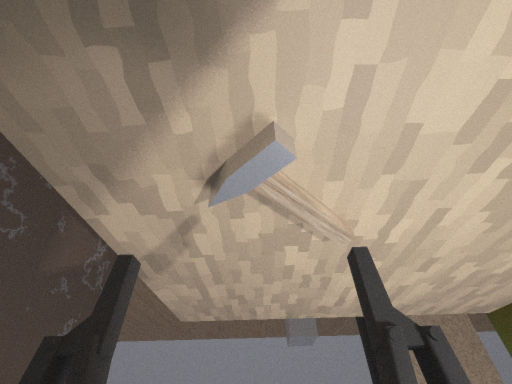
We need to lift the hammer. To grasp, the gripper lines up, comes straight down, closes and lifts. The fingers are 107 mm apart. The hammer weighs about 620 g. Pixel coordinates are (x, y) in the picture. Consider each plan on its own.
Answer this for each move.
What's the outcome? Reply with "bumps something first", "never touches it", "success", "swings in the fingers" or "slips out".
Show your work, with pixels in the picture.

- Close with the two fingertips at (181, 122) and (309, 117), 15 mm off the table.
Way in: clear.
Between the pads: nothing. They close 5 mm to the side of it.
Answer: never touches it

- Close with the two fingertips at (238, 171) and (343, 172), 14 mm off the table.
Way in: a finger hits the hammer at (230, 184).
Answer: bumps something first
